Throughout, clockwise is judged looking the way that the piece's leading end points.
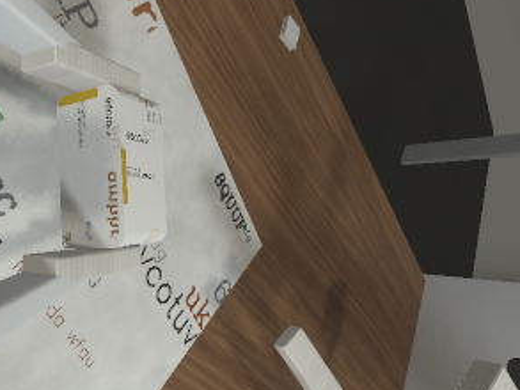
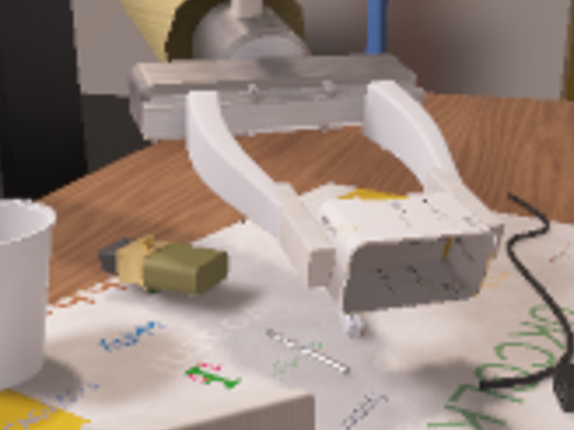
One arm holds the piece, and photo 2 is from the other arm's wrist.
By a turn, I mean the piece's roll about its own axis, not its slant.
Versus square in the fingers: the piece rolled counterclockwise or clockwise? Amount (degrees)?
Counterclockwise, 2.9°
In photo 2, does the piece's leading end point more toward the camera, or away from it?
Toward
